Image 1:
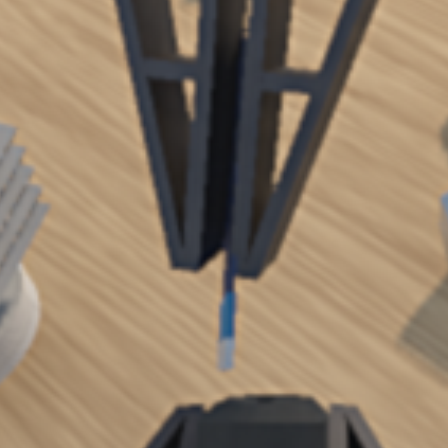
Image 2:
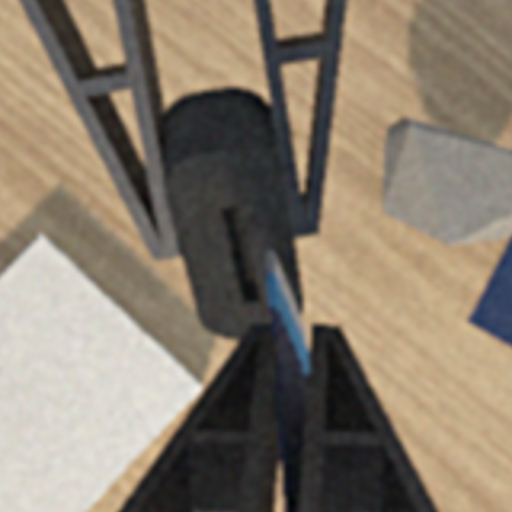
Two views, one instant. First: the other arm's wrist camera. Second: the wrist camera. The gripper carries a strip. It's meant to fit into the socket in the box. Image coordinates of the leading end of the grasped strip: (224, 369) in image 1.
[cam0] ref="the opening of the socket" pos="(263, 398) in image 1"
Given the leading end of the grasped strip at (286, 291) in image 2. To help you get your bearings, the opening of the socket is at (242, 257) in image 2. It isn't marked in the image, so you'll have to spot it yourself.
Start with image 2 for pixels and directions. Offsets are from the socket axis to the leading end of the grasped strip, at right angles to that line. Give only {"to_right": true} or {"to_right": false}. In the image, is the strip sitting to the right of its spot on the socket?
{"to_right": true}
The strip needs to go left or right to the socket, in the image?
Left
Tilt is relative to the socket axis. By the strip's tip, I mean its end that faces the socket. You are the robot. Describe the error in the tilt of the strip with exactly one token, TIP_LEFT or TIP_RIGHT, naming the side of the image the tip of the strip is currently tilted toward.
TIP_RIGHT
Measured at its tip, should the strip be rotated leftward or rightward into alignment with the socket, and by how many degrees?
Leftward, 2°
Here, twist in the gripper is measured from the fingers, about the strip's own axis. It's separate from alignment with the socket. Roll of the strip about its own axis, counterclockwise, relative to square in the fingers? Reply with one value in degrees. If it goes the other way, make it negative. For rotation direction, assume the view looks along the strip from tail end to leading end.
+13
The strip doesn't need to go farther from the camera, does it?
No, it doesn't.
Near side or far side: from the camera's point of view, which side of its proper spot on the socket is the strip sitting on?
Far side
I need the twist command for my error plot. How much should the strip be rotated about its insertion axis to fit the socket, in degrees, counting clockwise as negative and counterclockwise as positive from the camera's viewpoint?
-8°
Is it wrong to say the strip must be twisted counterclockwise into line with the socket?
Yes
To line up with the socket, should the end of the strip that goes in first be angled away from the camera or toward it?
away
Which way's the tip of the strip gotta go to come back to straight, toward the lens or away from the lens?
Away
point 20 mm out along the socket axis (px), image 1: (263, 249)
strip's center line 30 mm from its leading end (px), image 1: (234, 154)
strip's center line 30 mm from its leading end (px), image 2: (300, 471)
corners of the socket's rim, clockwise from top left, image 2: (222, 209), (240, 207), (260, 302), (244, 304)
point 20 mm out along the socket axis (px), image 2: (252, 365)
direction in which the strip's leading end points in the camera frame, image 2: [-0.08, -0.72, 0.69]
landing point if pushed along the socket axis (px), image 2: (284, 272)
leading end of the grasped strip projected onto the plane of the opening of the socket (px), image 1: (224, 397)
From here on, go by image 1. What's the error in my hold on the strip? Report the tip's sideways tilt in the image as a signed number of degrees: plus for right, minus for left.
-3°
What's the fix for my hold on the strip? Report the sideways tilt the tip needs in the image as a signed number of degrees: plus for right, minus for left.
3°
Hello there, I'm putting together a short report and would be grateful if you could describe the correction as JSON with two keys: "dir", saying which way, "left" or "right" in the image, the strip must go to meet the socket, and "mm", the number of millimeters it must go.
{"dir": "right", "mm": 5}
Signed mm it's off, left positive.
5 mm
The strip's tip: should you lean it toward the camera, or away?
away
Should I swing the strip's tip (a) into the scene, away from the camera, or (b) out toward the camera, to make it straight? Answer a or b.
a
